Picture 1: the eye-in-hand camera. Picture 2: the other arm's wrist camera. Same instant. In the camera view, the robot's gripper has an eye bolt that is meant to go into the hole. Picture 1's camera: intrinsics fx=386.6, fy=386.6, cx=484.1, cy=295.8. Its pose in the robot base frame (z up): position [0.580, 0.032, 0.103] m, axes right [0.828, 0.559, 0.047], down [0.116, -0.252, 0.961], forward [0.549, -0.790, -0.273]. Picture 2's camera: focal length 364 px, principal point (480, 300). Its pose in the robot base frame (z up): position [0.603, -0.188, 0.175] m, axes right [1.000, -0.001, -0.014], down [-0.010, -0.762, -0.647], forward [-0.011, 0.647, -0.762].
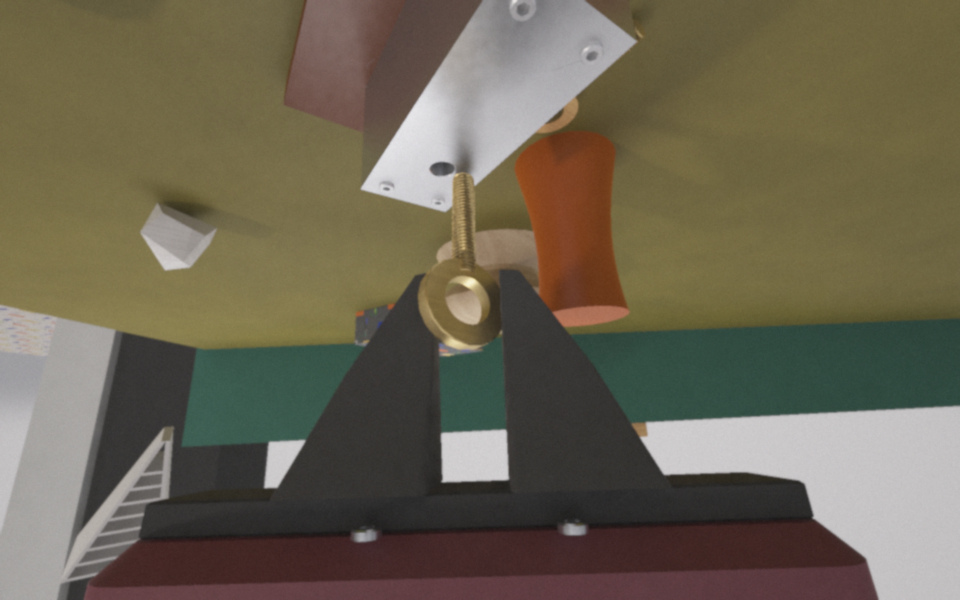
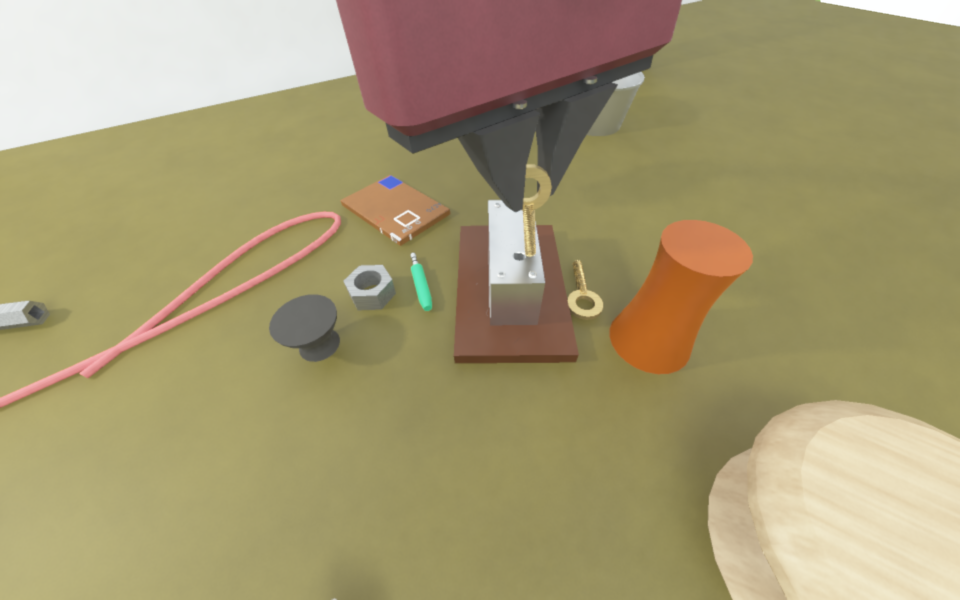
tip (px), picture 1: (463, 179)
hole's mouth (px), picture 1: (442, 169)
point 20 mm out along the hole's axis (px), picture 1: (444, 240)
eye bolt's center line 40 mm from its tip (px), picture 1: (464, 317)
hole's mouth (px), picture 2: (519, 256)
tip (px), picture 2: (530, 253)
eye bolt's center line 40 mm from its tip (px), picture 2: (527, 180)
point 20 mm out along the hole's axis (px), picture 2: (521, 225)
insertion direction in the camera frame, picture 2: [0.01, 0.65, 0.76]
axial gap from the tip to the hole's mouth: 1 mm
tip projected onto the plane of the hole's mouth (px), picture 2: (530, 255)
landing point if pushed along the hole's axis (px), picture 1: (463, 175)
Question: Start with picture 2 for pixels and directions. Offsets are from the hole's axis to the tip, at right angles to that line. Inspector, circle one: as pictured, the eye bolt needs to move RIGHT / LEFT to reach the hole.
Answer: Left
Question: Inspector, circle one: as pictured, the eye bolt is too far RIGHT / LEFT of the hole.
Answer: Right
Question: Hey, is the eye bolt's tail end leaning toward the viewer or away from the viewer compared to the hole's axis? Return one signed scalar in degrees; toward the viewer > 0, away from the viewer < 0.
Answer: -7
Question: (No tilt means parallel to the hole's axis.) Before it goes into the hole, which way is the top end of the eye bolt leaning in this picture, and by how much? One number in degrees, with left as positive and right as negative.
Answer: 8°
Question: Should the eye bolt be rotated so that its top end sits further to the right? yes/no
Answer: yes
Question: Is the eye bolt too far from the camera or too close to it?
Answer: Too far from the camera, by 1 mm.
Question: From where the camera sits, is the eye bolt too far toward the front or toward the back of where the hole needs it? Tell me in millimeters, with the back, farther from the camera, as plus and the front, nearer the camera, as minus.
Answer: +1 mm
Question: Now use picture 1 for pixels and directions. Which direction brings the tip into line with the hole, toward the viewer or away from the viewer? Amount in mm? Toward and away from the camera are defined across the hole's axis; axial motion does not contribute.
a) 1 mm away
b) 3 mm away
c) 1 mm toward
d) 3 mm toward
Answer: d
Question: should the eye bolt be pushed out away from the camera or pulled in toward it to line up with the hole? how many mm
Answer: pulled in toward the camera, 3 mm
